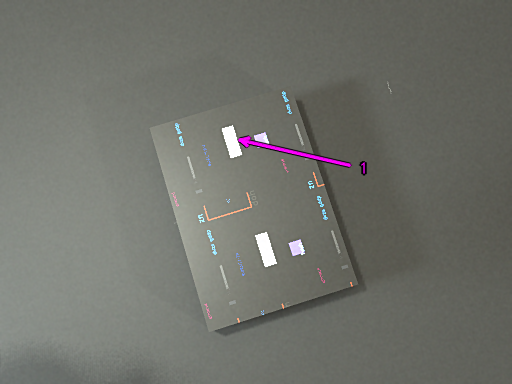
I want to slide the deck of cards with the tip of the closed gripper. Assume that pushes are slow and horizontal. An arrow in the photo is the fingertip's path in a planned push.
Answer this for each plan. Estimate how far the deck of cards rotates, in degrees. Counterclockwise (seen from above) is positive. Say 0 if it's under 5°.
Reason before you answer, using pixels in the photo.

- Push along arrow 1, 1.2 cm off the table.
Center of mass: (251, 207)
Path: (349, 165) to (240, 140)
Looking along the push, its line passes 3.0 cm right of the center of mass.
Pushing on the right turns it counterclockwise.
Answer: 33
